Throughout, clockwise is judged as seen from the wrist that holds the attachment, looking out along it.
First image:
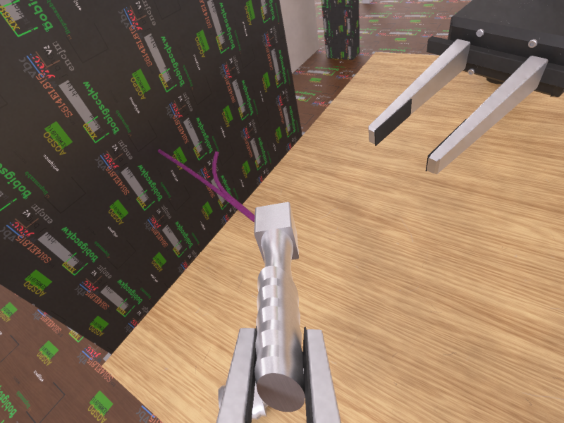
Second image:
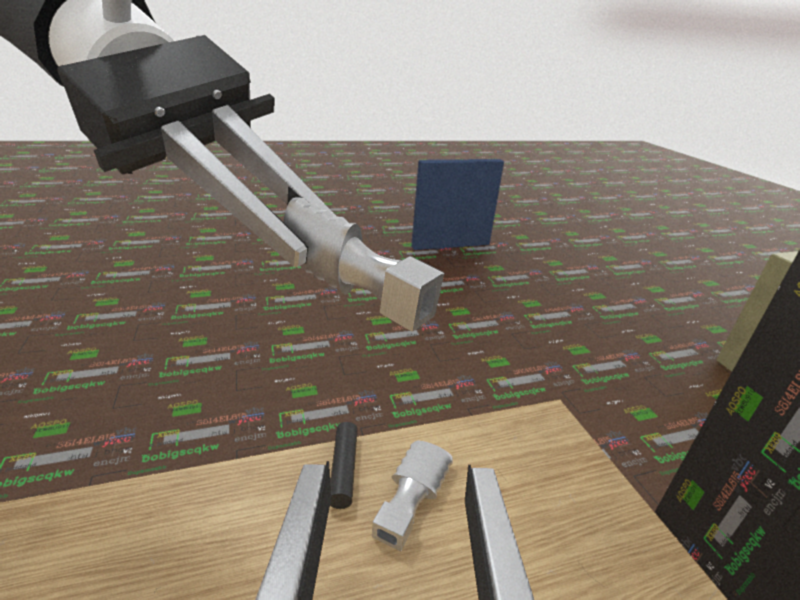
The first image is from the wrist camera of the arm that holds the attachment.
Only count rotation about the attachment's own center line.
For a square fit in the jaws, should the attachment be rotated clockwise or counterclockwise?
Clockwise
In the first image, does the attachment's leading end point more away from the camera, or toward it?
Away
